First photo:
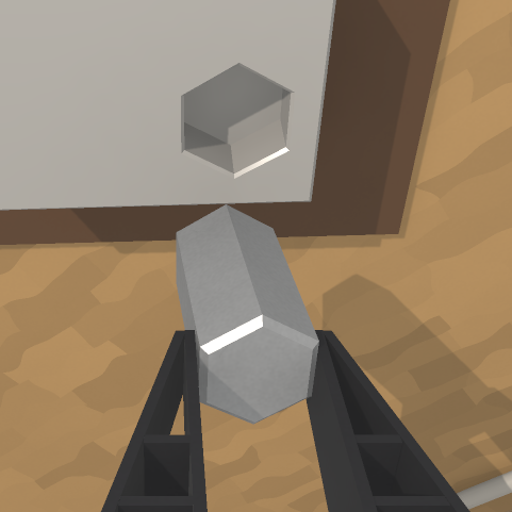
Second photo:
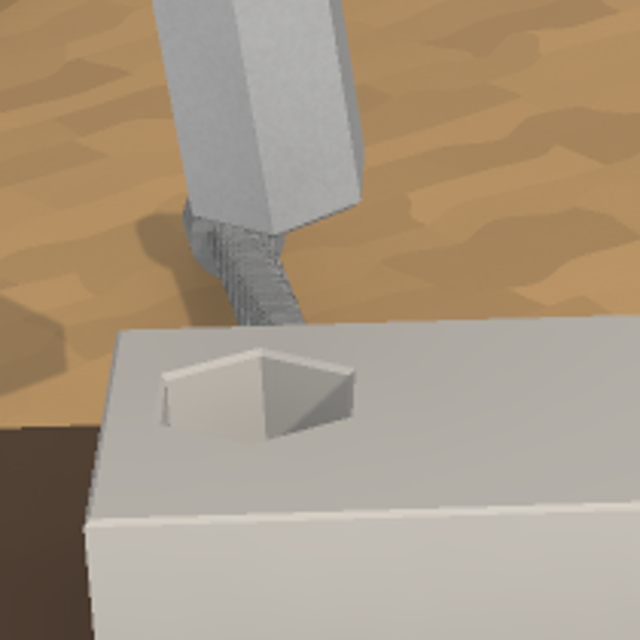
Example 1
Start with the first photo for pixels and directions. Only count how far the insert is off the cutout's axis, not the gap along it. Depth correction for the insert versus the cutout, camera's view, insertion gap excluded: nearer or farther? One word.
nearer
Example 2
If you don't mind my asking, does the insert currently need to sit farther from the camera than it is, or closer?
closer
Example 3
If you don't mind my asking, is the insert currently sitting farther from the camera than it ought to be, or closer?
farther
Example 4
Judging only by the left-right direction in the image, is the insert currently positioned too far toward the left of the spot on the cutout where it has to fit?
Yes
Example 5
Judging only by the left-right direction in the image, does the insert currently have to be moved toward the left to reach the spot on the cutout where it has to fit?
No
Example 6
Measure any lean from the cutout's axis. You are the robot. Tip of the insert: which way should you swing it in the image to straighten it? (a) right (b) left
a
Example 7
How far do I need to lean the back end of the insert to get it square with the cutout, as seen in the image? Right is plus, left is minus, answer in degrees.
-5.6°
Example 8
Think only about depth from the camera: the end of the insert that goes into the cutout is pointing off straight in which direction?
Away from the camera
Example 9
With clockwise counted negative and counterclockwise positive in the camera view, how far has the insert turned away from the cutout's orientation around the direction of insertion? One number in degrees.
-1.8°
